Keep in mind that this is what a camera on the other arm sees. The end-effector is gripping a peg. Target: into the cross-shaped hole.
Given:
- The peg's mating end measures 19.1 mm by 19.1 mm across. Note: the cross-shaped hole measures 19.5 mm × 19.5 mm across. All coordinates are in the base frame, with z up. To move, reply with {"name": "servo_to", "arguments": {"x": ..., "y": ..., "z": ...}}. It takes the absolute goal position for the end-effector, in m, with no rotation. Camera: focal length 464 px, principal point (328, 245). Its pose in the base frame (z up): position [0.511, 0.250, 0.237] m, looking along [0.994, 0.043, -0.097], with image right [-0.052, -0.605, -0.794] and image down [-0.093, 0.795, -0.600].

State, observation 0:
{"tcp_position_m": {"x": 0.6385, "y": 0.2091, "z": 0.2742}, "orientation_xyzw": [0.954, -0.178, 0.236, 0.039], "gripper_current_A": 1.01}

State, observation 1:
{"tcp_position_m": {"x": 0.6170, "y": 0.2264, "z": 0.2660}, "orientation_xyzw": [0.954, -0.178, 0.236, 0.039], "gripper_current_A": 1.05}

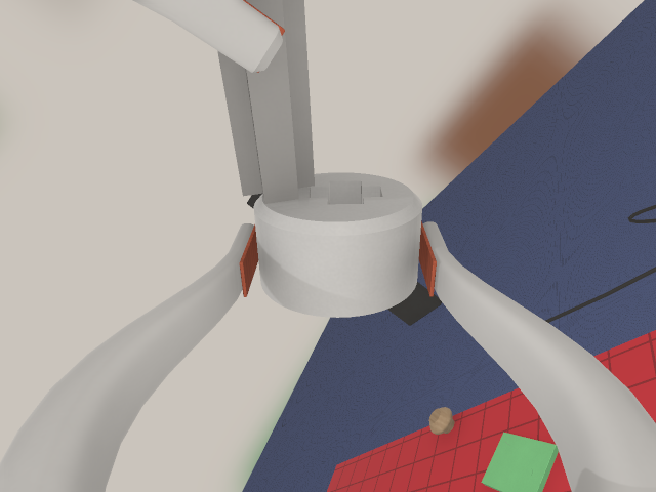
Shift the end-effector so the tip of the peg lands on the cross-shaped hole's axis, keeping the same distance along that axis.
{"name": "servo_to", "arguments": {"x": 0.6151, "y": 0.2153, "z": 0.2515}}
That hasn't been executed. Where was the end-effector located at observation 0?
{"x": 0.6385, "y": 0.2091, "z": 0.2742}
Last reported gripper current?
1.05 A
